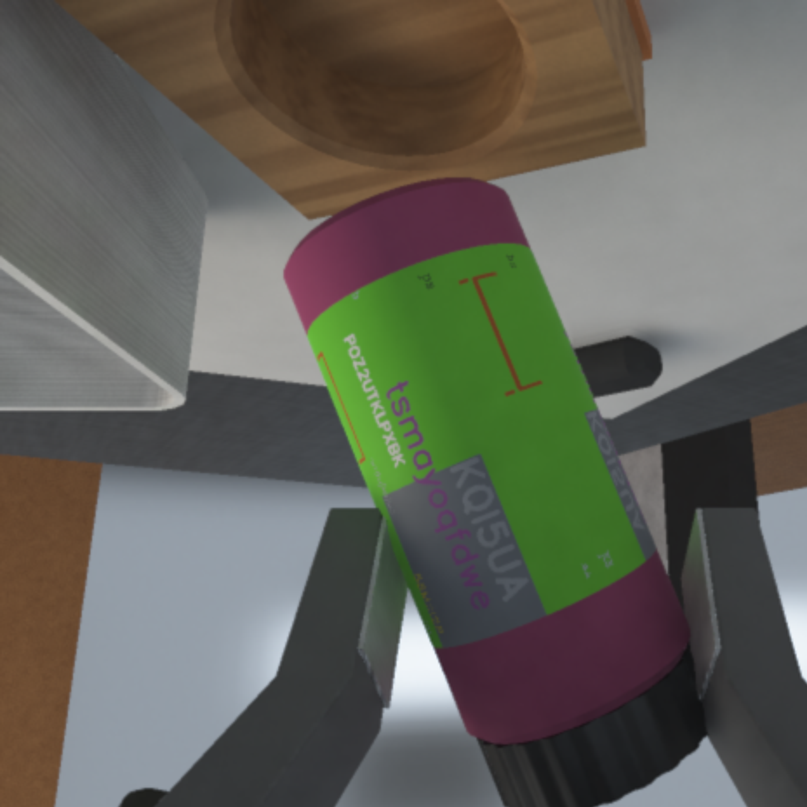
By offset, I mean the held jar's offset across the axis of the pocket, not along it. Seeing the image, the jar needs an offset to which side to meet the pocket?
The left
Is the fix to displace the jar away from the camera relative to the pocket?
No
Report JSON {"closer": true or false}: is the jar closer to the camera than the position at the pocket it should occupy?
{"closer": false}
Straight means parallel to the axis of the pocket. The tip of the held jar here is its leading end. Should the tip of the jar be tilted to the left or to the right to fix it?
The tip should be tilted to the right.
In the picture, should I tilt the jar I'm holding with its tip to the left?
No
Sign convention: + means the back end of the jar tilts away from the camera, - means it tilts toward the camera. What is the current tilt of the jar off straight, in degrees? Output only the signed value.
+10
